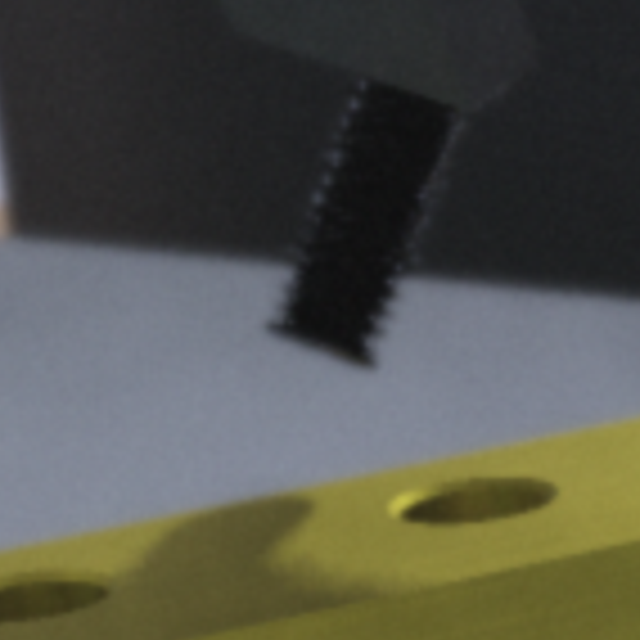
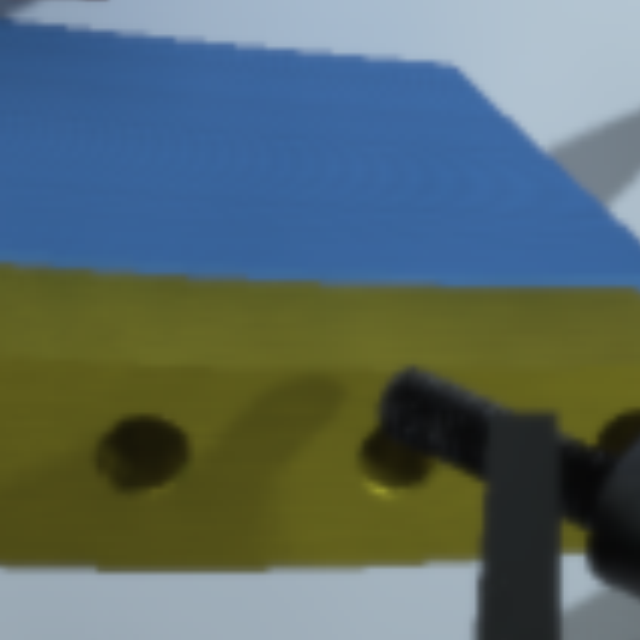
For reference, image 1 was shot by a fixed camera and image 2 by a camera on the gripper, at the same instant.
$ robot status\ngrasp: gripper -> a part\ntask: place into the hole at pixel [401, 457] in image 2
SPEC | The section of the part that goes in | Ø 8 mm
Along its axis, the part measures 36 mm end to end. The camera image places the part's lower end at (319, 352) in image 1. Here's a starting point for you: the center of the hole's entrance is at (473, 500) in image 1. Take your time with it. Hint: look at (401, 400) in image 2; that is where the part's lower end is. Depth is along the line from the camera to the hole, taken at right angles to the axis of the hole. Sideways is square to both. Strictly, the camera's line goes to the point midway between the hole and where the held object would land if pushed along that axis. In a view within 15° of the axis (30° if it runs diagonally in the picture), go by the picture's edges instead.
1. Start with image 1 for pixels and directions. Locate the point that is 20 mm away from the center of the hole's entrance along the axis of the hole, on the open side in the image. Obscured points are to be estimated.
(439, 178)
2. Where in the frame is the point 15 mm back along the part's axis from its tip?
(399, 129)
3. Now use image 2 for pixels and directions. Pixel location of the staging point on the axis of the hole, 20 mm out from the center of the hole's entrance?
(463, 562)
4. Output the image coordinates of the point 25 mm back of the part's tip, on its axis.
(604, 494)
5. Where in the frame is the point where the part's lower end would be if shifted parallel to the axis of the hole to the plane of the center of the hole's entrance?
(378, 362)
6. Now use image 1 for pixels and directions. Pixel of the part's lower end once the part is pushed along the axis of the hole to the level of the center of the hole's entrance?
(333, 476)
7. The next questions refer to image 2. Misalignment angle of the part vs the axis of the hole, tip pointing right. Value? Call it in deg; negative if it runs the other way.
-27
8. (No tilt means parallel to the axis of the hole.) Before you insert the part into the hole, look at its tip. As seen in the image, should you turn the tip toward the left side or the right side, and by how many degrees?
The right side, 27 degrees
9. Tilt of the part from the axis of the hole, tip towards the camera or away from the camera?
Towards
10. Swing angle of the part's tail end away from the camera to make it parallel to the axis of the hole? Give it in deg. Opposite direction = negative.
-14
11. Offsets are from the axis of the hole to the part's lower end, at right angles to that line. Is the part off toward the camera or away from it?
toward
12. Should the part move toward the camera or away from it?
away
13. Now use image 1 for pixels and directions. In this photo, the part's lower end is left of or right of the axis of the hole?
Left
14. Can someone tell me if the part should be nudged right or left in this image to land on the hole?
It should be nudged right.
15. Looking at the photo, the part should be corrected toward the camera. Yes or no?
Yes
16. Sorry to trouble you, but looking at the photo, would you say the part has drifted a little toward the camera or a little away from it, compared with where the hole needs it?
away
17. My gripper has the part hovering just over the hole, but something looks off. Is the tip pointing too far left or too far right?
Too far left.
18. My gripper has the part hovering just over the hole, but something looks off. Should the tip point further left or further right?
Further right.
